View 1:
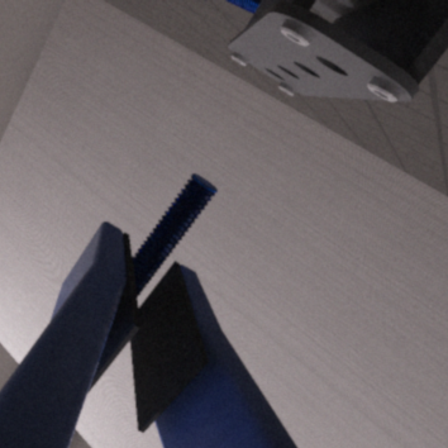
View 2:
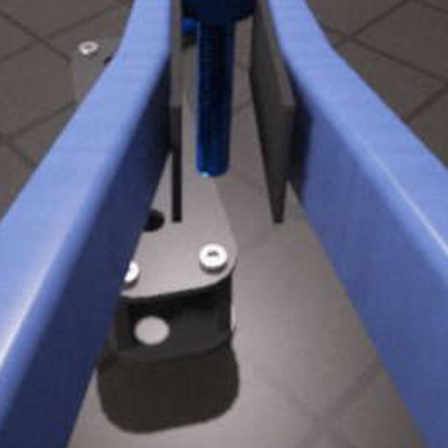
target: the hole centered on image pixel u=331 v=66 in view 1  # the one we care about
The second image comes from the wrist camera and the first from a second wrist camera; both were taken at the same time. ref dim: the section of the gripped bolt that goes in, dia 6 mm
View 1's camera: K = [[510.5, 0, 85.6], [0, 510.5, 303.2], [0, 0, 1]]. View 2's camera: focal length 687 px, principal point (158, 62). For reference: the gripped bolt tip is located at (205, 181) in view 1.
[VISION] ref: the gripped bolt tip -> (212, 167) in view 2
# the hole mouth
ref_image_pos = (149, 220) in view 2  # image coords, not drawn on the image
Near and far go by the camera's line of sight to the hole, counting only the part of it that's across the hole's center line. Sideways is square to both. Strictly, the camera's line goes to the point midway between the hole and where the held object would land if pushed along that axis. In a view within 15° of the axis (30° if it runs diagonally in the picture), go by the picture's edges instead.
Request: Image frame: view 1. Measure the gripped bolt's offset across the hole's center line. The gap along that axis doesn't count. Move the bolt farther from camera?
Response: Yes

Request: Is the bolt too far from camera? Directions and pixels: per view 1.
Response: No

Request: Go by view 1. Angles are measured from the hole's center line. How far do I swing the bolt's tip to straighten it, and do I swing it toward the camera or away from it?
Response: 3°, away from the camera

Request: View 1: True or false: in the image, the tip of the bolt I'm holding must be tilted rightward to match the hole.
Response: False

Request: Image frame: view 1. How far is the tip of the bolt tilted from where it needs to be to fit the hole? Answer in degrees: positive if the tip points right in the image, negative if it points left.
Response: +3°

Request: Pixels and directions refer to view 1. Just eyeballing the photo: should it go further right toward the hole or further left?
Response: It should go further right.
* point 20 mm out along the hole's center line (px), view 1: (266, 159)
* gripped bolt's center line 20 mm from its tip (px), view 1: (144, 264)
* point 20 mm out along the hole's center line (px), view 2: (143, 150)
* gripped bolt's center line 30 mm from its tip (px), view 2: (217, 13)
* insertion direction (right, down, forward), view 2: [0.05, 0.82, 0.57]
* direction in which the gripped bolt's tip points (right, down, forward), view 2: [0.02, 0.85, 0.52]
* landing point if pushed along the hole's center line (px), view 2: (213, 272)
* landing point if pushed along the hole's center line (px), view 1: (307, 28)

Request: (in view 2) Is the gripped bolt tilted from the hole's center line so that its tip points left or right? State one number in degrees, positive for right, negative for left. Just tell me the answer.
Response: -2

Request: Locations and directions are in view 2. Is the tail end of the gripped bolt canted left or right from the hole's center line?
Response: right
